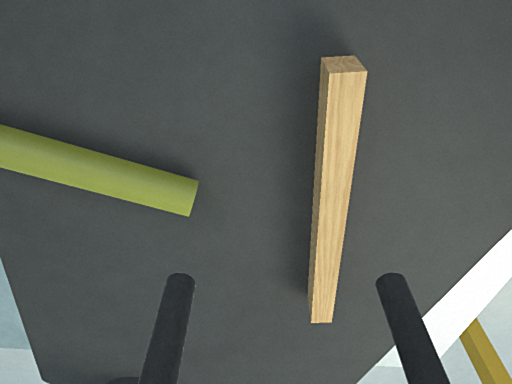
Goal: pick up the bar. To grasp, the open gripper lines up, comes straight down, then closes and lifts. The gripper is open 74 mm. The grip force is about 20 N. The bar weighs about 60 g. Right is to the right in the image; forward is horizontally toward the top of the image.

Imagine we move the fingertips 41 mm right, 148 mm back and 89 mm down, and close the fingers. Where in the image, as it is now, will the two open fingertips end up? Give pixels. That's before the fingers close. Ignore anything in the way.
(274, 302) and (356, 302)

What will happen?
It's held firmly, and lifts cleanly.
